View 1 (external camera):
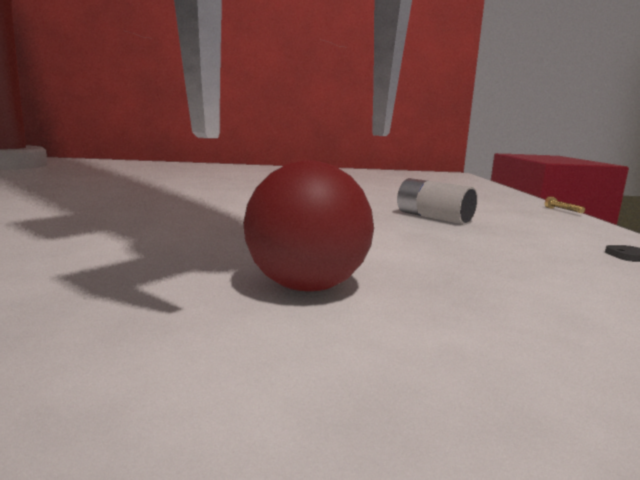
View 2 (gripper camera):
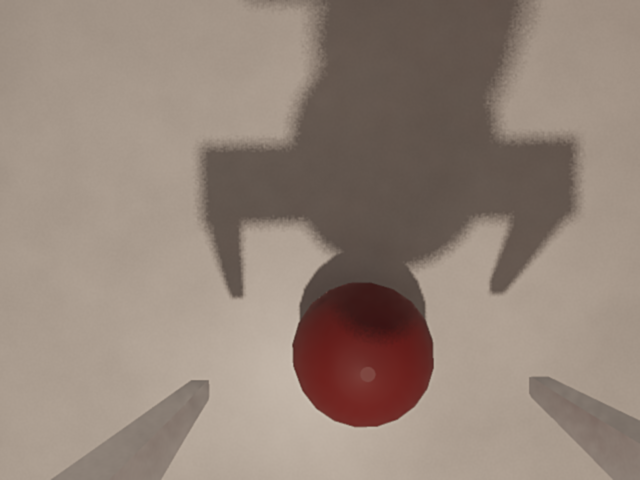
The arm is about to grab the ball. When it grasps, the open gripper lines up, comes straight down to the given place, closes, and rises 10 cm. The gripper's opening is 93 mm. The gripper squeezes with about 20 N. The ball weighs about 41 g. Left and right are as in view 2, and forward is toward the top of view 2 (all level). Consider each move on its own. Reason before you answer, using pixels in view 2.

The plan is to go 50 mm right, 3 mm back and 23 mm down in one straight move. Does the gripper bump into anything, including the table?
Path of the gripper's tip: [368, 387] to [510, 372]
Height above the table: 60 mm to 37 mm
After 36 mm, a finger hits the ball at [319, 371].
Answer: Yes.

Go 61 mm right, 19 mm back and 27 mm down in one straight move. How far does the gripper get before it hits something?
Path of the gripper's tip: [368, 387] to [539, 415]
Height above the table: 60 mm to 34 mm
After 40 mm, a finger hits the ball at [328, 398].
Answer: About 40 mm

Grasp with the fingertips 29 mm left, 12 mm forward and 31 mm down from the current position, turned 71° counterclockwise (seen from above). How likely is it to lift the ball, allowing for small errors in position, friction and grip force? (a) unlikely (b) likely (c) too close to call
Open fingertips: [242, 444] and [320, 198]
Their height above the table: 29 mm
Way in: clear.
Between the pads: nothing. They close 3 mm to the side of it.
Answer: a

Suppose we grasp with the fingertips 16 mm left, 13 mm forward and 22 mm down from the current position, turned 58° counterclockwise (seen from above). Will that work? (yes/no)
Open fingertips: [243, 440] and [386, 207]
Their height above the table: 38 mm
Way in: clear.
The fingers overlap it by 5 mm from their tips.
They only catch its edge, so the first finger pushes it aside.
Answer: no
